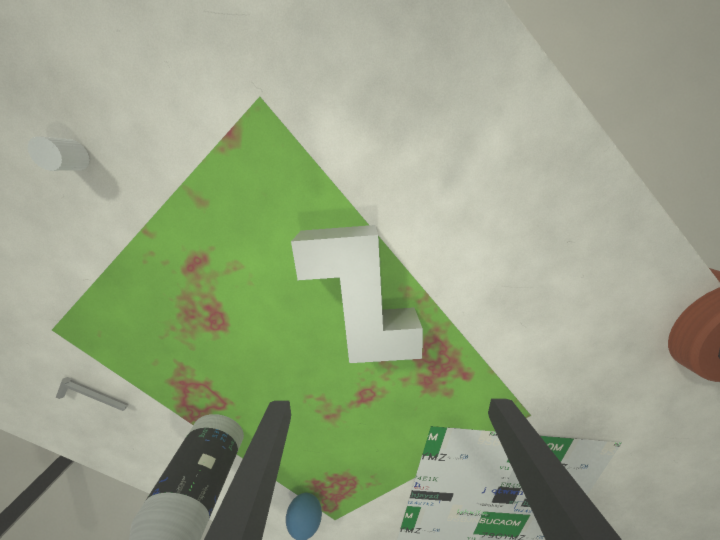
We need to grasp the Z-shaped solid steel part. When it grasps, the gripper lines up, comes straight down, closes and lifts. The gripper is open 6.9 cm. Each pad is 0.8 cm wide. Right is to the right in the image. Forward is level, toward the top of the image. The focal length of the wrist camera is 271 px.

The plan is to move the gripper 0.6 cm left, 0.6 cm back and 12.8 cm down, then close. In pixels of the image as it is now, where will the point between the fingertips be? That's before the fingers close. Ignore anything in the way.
[364, 279]

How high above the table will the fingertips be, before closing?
0.6 cm

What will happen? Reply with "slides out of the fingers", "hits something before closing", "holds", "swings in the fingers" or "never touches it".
holds

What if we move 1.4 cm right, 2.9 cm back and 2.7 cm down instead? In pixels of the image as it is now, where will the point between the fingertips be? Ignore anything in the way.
[410, 405]

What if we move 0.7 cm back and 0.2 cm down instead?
[388, 415]

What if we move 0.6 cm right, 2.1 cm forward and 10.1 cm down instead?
[384, 257]

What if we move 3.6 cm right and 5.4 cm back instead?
[470, 503]

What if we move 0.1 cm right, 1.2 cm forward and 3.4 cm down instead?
[385, 323]

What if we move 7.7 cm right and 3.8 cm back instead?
[578, 478]

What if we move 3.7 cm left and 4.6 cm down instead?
[307, 331]

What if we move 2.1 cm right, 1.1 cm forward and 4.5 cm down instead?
[423, 313]
